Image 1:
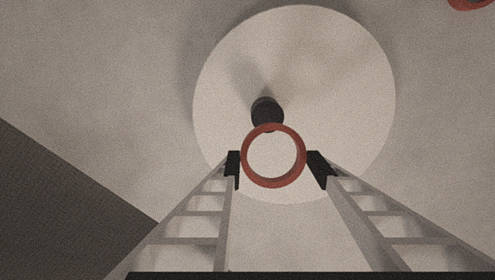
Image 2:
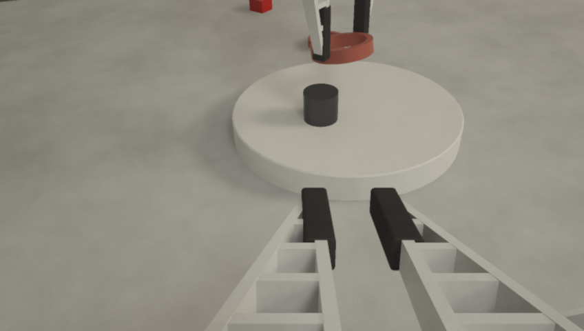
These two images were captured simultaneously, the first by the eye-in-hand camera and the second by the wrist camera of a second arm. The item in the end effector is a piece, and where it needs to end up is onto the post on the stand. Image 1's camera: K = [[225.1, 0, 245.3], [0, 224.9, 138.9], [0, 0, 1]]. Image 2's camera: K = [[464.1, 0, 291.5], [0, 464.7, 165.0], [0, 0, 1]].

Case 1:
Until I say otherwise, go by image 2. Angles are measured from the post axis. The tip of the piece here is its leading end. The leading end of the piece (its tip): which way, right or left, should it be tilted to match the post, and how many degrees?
Left, 7°
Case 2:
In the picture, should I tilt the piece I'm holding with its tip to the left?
Yes
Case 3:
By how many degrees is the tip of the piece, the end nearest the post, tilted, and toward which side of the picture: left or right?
7° to the right
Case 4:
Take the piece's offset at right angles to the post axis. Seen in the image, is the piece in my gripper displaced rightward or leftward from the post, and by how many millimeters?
Rightward, 14.0 mm
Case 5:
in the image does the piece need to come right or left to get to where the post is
left
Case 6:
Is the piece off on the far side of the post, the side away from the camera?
No
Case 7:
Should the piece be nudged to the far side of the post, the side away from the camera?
Yes
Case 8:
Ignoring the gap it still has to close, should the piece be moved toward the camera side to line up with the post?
No
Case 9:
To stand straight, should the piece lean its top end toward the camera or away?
toward
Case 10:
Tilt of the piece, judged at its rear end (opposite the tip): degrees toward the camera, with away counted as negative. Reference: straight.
-6°
